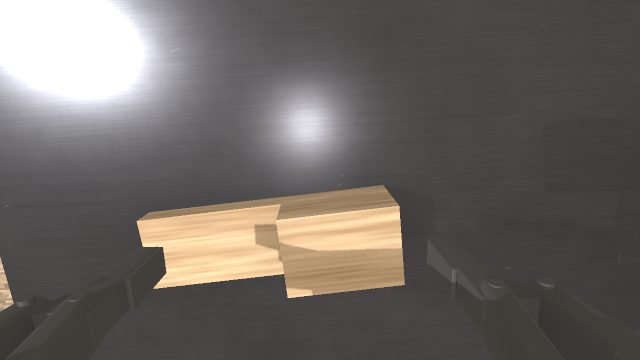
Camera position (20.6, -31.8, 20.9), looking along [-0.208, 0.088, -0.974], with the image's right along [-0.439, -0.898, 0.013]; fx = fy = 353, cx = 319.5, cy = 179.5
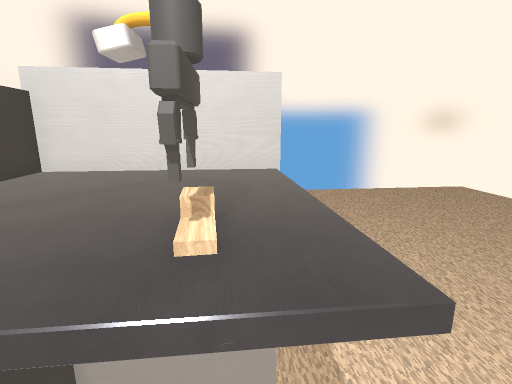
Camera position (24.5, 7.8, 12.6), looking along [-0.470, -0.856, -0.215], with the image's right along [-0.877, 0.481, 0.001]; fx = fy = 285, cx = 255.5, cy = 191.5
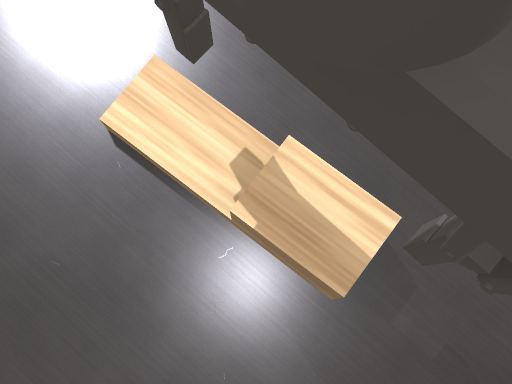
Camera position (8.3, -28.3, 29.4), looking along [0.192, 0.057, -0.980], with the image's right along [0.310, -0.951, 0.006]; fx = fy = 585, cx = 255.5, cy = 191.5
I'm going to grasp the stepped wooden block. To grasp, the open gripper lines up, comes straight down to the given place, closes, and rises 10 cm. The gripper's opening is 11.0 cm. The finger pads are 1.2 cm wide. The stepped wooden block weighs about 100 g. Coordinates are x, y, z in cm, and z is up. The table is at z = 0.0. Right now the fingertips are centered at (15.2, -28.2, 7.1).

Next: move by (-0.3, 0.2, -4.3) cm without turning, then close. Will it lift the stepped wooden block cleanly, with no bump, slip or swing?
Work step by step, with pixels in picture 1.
Open fingertips: (197, 229) and (401, 223)
Their height above the table: 2.9 cm
Way in: clear.
The fingers overlap it by 1.4 cm from their tips.
Width at the pads: 6.2 cm
Once gripped, the pads press on it about 5° from head-on.
Weight: about 100 g
Center of mass: (297, 239), 2.8 cm horizontally from the middle of where it's gripped
The pads can hold that.
Answer: Yes.

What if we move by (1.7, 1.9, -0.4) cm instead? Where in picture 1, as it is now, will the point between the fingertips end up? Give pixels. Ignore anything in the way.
(239, 236)

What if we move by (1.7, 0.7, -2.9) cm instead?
(271, 207)
